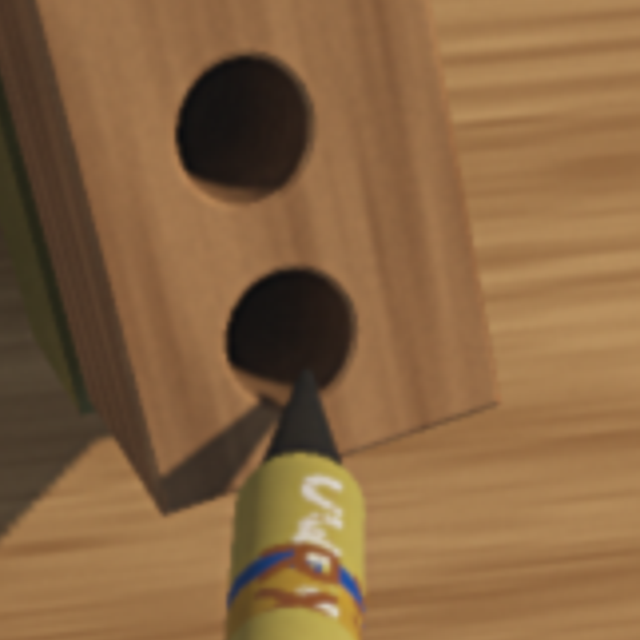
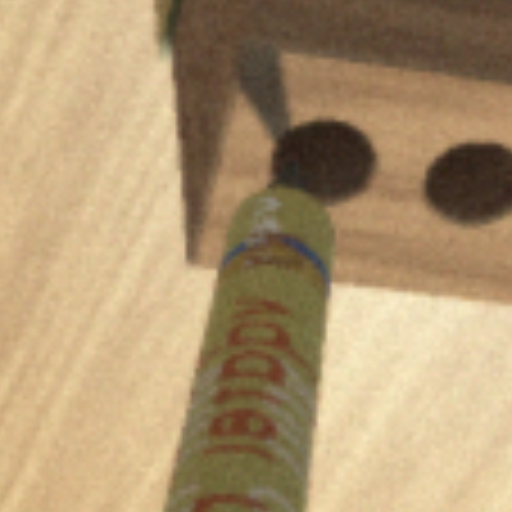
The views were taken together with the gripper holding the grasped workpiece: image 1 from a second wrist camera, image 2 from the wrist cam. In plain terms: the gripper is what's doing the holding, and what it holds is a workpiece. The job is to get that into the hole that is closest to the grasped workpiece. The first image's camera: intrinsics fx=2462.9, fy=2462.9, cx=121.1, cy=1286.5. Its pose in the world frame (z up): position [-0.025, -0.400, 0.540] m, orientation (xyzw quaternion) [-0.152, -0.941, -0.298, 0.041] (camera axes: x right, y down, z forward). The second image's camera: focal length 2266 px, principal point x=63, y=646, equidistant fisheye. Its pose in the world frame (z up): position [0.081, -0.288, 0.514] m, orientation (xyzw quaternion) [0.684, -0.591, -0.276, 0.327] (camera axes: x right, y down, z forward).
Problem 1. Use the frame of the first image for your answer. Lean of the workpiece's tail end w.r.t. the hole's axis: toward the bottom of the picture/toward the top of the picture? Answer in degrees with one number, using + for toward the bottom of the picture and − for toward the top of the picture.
16
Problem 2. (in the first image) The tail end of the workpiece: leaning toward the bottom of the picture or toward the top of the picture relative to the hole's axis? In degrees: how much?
Down, 16°
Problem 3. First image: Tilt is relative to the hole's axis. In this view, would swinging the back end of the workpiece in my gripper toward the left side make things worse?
Yes
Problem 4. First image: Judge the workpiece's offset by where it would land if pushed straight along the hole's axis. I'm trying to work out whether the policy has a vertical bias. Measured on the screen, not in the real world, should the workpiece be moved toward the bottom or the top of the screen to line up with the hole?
Top
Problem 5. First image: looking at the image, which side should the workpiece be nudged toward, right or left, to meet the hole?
left
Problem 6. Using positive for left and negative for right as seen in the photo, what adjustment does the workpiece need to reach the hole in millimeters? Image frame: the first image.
+1.5 mm
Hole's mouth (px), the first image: x=289, y=339
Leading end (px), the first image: x=306, y=374
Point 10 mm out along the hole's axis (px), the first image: x=317, y=367
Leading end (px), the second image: x=293, y=166
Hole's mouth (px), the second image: x=323, y=163
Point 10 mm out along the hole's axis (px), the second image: x=332, y=223
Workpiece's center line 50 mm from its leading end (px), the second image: x=261, y=355
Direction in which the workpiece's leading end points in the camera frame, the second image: [0.14, -0.52, 0.84]
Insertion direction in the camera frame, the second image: [-0.01, -0.77, 0.63]
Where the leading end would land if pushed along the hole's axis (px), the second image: x=292, y=164
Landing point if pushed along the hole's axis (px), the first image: x=305, y=373
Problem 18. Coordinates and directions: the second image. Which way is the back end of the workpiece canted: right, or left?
It's canted left.
